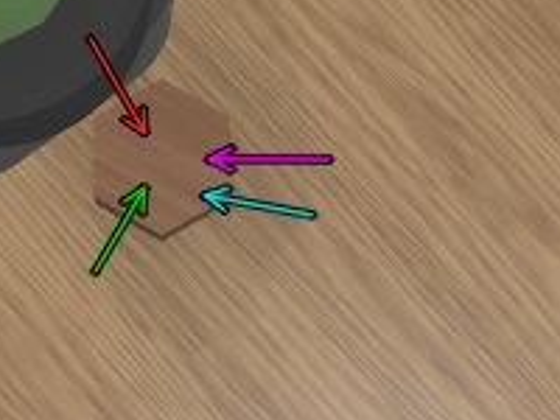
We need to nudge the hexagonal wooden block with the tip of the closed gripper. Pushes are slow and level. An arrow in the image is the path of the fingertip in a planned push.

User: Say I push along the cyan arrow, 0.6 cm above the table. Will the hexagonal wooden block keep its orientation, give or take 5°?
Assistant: No.
